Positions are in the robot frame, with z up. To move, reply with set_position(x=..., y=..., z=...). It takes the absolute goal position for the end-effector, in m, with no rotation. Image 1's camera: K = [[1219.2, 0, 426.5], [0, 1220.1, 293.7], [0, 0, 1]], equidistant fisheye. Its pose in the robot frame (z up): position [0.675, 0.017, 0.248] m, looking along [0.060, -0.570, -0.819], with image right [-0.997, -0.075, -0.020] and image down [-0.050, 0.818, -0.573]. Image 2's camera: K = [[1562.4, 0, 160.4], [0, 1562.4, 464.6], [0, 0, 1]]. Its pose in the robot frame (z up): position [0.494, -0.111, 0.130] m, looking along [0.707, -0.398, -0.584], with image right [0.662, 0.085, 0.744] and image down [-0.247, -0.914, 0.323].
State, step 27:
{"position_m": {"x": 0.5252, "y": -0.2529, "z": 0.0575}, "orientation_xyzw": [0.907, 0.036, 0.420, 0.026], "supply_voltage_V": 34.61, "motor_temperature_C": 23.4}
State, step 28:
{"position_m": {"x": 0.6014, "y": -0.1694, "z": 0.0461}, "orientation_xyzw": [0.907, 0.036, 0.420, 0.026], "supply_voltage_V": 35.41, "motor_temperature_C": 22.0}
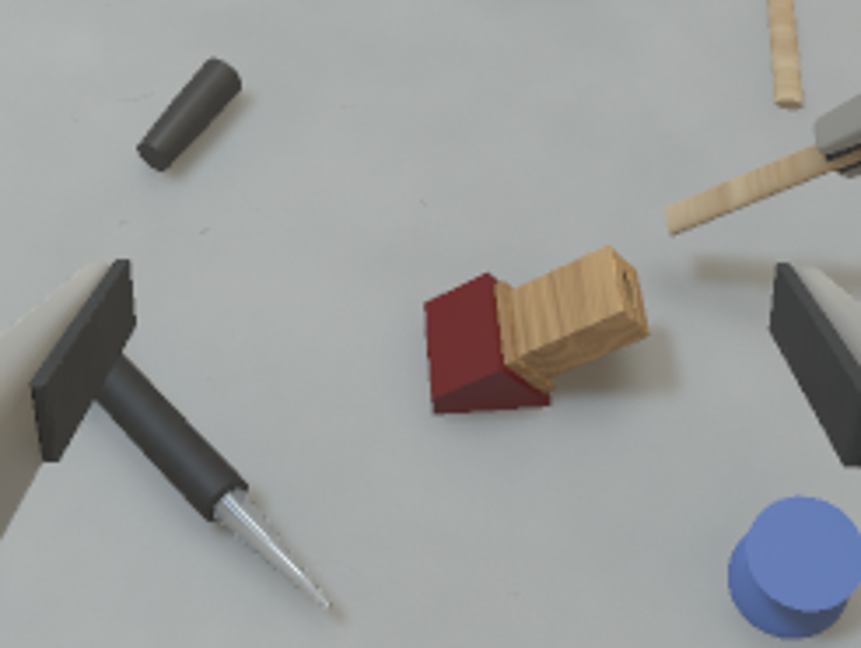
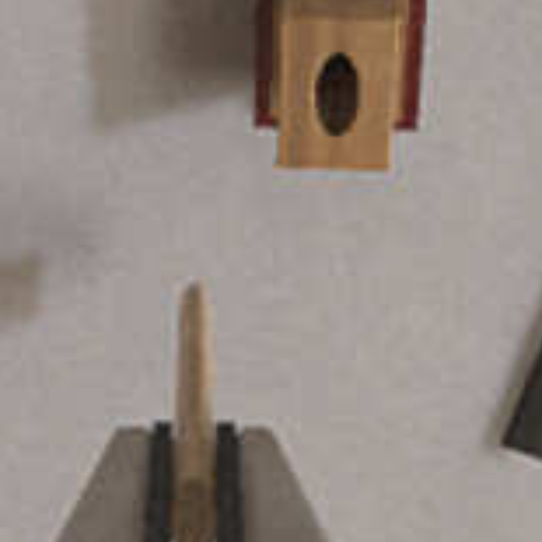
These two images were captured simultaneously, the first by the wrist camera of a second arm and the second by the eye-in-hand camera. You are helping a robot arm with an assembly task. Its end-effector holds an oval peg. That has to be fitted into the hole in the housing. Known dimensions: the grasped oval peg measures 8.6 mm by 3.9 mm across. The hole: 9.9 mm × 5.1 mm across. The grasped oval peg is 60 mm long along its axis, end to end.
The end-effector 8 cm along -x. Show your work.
Now at {"x": 0.6014, "y": -0.1694, "z": 0.0461}
Move by {"x": -0.0800, "y": 0.0000, "z": 0.0000}
x: 0.6014 - 0.0800 = 0.5214
y: -0.1694 + 0.0000 = -0.1694
z: 0.0461 + 0.0000 = 0.0461
=> set_position(x=0.5214, y=-0.1694, z=0.0461)
